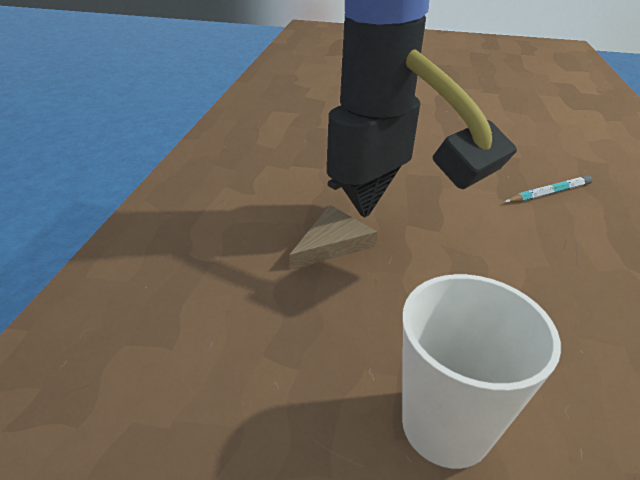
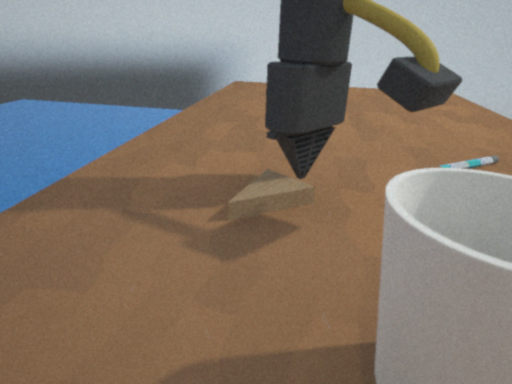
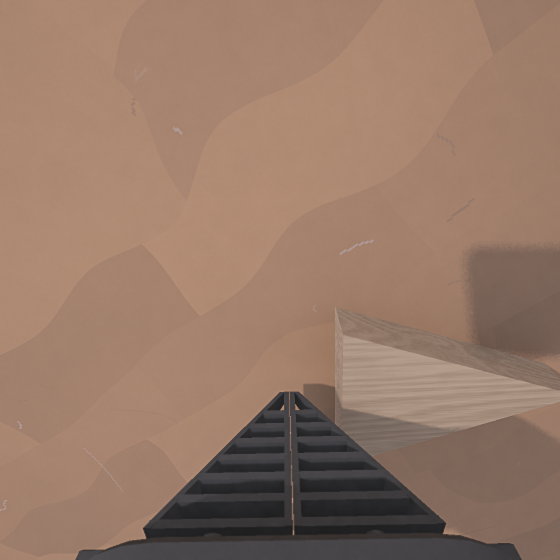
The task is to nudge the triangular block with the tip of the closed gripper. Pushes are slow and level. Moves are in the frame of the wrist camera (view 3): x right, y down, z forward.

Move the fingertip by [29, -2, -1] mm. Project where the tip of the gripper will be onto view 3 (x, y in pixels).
[365, 393]

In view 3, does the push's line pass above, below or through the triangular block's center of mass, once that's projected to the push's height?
Through it

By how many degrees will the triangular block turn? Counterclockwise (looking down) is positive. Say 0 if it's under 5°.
0

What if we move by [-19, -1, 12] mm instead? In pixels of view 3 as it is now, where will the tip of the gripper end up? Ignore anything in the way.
[244, 385]

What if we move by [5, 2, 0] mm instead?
[301, 401]

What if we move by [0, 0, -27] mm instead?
[291, 428]
